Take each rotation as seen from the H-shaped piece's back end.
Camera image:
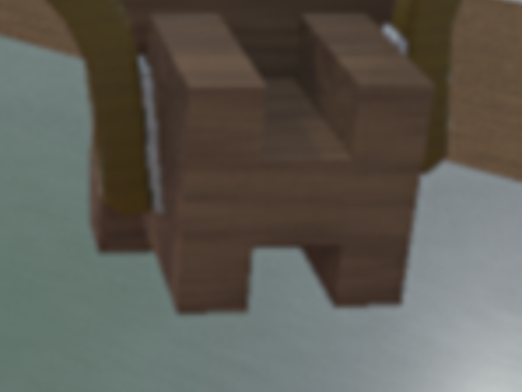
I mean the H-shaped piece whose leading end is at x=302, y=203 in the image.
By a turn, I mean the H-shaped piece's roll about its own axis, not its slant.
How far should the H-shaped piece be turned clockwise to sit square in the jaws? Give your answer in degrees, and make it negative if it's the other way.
7
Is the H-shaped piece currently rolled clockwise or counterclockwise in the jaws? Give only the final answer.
Counterclockwise
